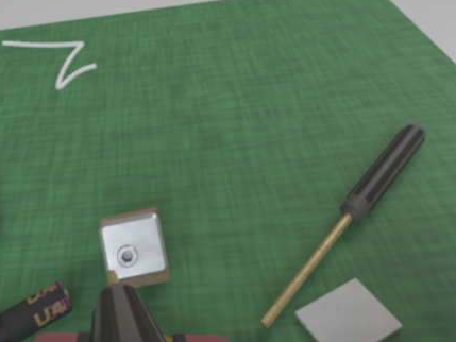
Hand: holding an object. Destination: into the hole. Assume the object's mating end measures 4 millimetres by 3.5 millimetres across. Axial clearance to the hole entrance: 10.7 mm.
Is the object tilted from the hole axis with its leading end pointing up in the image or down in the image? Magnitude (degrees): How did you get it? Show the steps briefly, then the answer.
Leading end at (111, 274)
50 mm back along its center line: (115, 293)
If it were straight, that would be at (101, 308)
The difference has a component of 15.0 px up in the image
At about 3.72 px/mm, that's 15.0 / 3.72 = 4.0 mm
Its back end leans asin(4.0 / 50) = 5° that way, so its leading end points down in the image
Final answer: Down, 5 deg
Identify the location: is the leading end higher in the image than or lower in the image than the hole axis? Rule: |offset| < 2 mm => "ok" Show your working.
Leading end at (111, 274), hole at (127, 256)
Gap along the axis ≈ 10.7 mm
Pushed straight in, it lands at (112, 269)
Its miss has a component of 12.8 px down in the image
Scale that way ≈ 2.56 px/mm
Offset = 12.8 / 2.56 = 5.0 mm
Final answer: Lower
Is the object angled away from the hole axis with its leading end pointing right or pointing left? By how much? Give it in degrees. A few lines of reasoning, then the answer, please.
Leading end at (111, 274)
50 mm back along its center line: (115, 293)
If it were straight, that would be at (101, 308)
The difference has a component of 13.5 px right
At about 3.52 px/mm, that's 13.5 / 3.52 = 3.8 mm
Its back end leans asin(3.8 / 50) = 4° that way, so its leading end points left
Final answer: Left, 4 deg
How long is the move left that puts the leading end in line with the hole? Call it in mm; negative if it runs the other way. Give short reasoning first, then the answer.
Leading end at (111, 274), hole at (127, 256)
Gap along the axis ≈ 10.7 mm
Pushed straight in, it lands at (112, 269)
Its miss has a component of 14.2 px left
Scale that way ≈ 2.45 px/mm
Offset = 14.2 / 2.45 = 5.8 mm
Final answer: -5.8
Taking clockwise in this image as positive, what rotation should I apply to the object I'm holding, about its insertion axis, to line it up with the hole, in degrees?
-12°
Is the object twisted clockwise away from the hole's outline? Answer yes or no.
Yes
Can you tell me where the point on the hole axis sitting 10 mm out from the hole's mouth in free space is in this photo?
(126, 260)
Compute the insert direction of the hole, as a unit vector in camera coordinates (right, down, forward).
[0.01, 0.17, 0.99]
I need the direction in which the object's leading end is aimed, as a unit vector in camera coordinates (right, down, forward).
[-0.06, 0.25, 0.97]
